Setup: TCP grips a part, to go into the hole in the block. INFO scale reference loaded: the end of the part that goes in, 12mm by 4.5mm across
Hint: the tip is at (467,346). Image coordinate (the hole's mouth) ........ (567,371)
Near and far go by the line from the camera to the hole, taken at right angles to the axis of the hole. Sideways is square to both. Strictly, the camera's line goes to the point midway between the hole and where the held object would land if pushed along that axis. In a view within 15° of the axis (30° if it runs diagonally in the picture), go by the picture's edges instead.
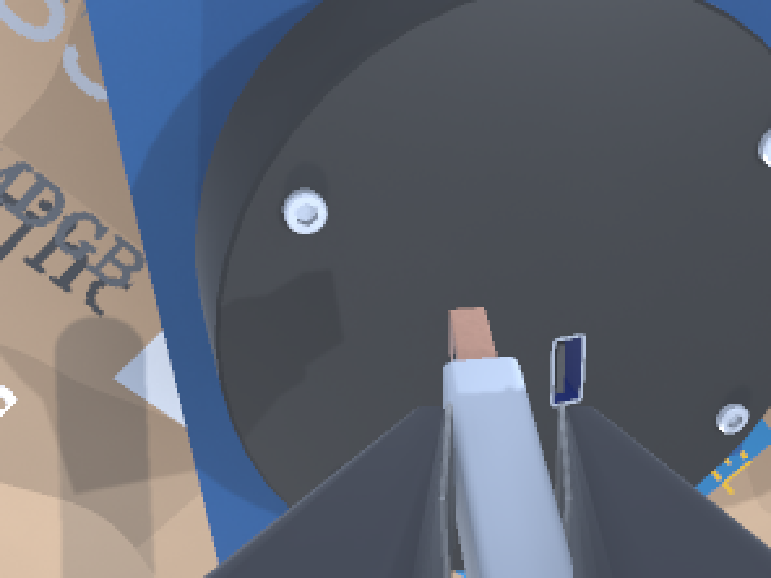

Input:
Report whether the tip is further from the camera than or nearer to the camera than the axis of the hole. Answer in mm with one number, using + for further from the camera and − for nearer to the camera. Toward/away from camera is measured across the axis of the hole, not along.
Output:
-35

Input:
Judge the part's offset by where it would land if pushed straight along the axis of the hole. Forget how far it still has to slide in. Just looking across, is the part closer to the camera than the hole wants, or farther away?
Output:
closer

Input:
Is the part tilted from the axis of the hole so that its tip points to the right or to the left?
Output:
right

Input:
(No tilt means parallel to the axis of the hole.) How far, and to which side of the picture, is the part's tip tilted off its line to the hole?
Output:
11° to the right

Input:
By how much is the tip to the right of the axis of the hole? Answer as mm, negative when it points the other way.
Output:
-10

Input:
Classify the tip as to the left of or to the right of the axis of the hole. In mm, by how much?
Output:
10 mm left
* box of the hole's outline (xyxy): [553, 336, 582, 404]
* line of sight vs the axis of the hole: 39 degrees
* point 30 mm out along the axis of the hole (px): (642,475)
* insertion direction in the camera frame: [-0.32, -0.60, 0.73]
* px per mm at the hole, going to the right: 6.0
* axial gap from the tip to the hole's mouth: 27 mm
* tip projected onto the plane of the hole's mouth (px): (411,254)
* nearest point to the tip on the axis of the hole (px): (635,465)
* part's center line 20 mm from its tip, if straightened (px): (519,433)
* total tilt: 11 degrees
